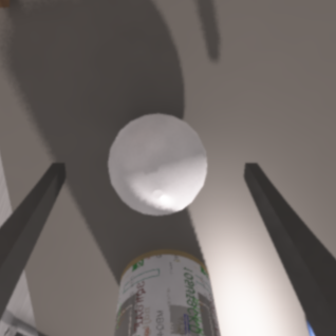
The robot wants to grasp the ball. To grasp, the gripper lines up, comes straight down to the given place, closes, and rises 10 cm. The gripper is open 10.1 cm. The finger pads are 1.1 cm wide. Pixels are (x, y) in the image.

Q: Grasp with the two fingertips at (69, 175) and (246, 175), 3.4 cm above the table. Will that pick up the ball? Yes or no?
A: Yes
